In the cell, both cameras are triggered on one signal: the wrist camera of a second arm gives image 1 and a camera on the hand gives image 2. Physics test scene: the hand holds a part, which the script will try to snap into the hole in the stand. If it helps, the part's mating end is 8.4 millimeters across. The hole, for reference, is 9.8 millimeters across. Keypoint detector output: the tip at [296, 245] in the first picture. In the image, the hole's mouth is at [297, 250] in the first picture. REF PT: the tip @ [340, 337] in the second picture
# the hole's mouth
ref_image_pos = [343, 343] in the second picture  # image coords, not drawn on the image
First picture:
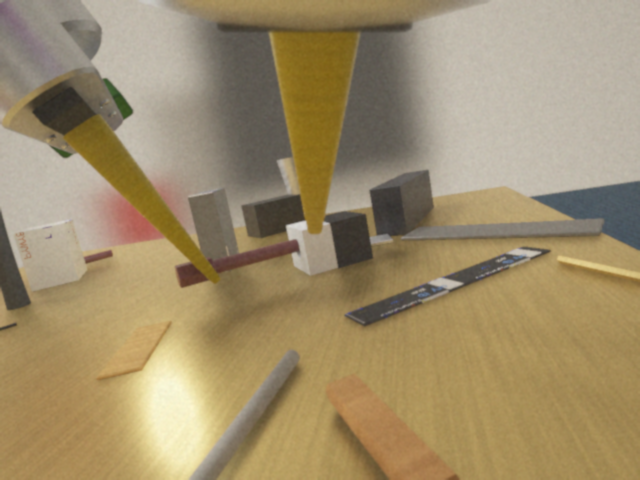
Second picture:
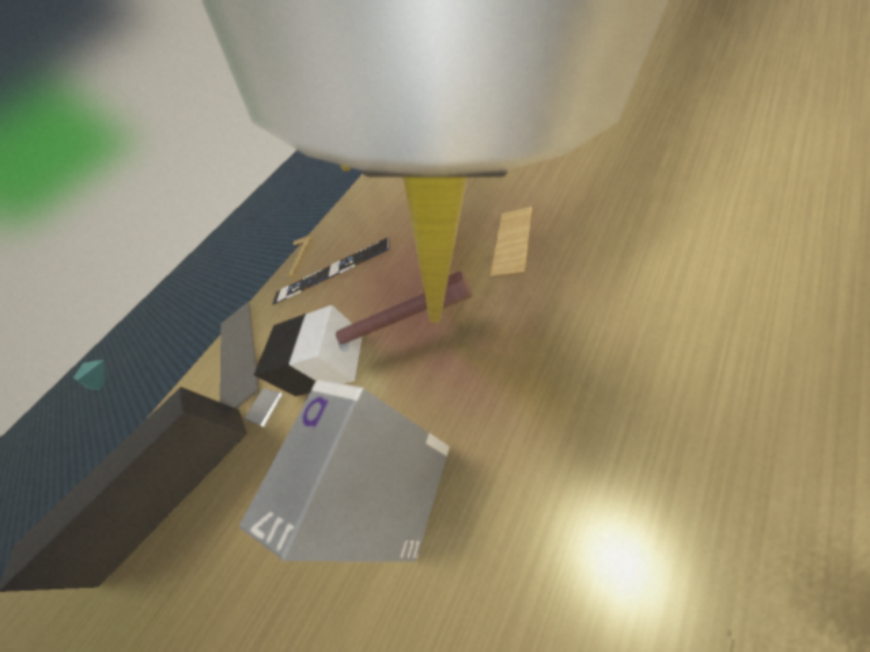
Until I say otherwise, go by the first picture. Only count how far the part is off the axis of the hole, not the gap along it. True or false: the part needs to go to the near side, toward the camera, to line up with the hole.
False

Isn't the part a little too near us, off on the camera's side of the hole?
Yes

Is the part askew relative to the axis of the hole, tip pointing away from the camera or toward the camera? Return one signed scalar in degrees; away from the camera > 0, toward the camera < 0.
6

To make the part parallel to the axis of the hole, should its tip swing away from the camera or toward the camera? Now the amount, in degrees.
Toward, 6 deg

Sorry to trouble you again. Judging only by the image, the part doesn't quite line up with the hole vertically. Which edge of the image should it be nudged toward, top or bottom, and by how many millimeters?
Bottom, 3.1 mm

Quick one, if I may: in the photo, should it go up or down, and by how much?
Down, 3.1 mm
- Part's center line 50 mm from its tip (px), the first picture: [218, 266]
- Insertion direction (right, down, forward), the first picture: [0.92, -0.23, 0.32]
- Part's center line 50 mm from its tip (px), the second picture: [423, 302]
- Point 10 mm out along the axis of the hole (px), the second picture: [358, 338]
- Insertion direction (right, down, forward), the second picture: [-0.90, 0.26, 0.34]
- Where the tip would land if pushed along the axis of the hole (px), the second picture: [339, 337]
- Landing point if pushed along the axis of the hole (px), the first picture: [297, 245]
